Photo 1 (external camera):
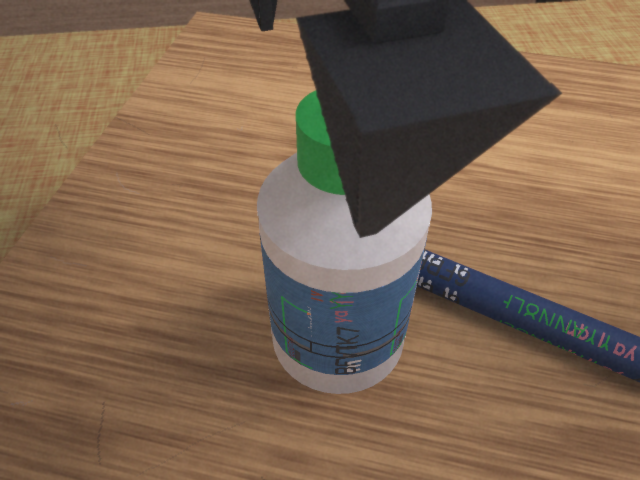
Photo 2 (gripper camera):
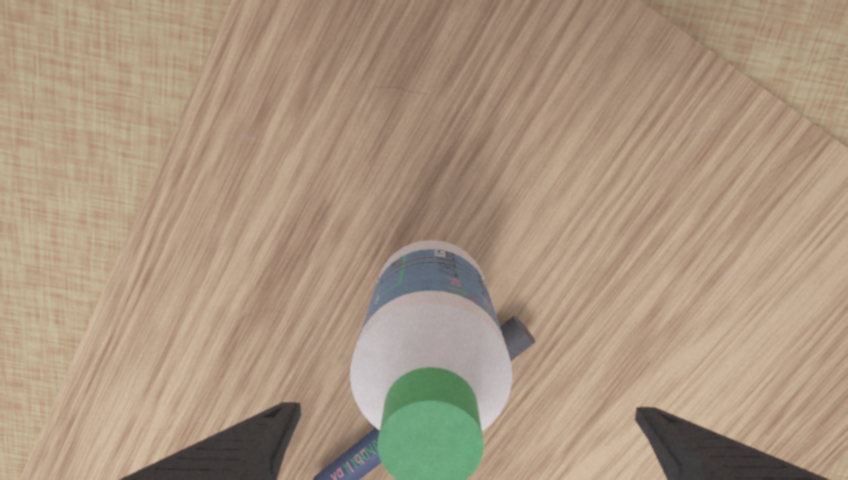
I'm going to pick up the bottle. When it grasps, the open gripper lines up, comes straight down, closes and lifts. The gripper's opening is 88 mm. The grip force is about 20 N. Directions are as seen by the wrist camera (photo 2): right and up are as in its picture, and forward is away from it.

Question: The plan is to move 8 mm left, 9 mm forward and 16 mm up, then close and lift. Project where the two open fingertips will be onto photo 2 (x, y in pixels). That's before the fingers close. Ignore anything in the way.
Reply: (281, 341) and (592, 344)

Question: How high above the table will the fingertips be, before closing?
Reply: 93 mm

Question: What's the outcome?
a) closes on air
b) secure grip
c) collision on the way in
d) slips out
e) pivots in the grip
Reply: a

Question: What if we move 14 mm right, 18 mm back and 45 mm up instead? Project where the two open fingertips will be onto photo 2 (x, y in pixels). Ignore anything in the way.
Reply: (341, 239) and (733, 242)

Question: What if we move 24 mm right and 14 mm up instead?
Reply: (390, 354) and (725, 358)

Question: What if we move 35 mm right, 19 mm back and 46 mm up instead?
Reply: (436, 234) and (836, 237)
